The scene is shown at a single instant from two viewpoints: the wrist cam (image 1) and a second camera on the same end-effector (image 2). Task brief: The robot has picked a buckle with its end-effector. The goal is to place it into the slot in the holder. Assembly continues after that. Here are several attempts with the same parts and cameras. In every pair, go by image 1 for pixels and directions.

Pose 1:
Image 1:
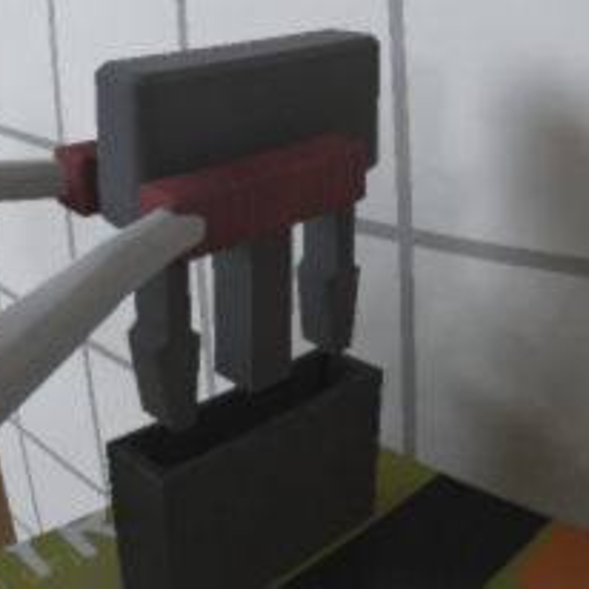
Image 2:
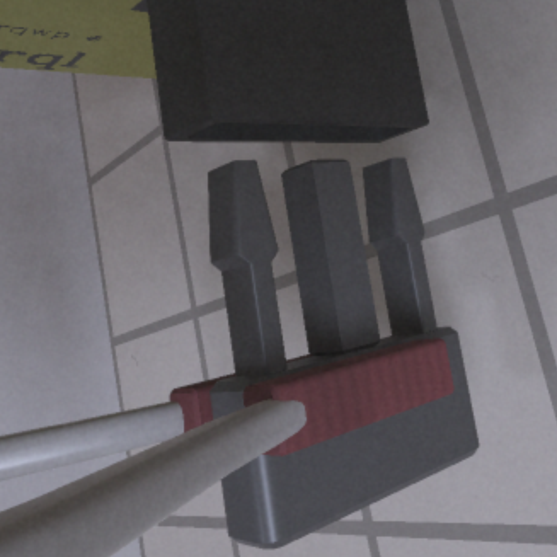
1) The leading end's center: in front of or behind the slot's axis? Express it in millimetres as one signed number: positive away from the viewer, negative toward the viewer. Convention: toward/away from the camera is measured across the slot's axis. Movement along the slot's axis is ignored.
0.0
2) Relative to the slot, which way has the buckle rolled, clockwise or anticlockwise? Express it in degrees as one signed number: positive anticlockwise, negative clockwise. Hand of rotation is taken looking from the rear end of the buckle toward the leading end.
0
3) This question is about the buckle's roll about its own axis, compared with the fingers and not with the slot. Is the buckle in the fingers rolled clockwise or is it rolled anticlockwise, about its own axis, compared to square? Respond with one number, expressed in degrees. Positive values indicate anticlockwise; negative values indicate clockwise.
0
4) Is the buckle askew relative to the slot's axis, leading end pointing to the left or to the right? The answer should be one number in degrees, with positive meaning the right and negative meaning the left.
0
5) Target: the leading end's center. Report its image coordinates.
[253, 377]
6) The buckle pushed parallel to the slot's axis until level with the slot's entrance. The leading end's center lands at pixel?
[253, 405]

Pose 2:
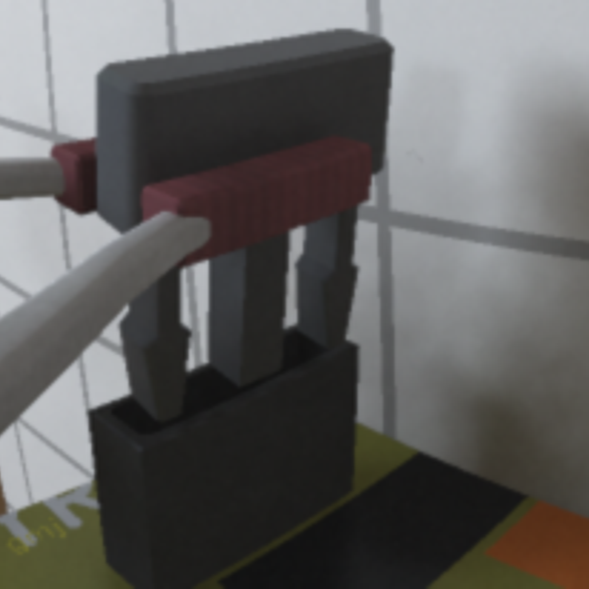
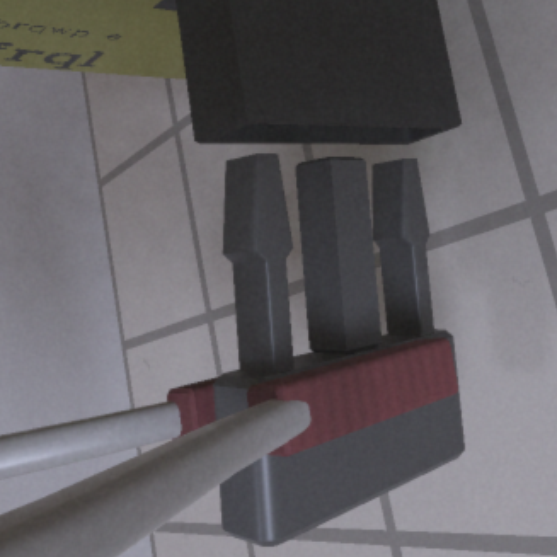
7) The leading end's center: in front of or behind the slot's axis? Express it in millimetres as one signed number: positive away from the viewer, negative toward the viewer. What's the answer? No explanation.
-2.3
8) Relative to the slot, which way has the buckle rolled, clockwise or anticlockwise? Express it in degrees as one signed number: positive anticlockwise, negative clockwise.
-4
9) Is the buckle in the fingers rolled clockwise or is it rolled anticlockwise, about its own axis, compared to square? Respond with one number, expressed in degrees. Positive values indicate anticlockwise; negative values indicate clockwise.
-4
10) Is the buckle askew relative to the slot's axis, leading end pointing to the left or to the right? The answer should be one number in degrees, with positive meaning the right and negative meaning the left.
-3
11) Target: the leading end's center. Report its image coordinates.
[244, 368]
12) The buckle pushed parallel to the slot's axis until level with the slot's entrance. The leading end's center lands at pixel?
[244, 386]
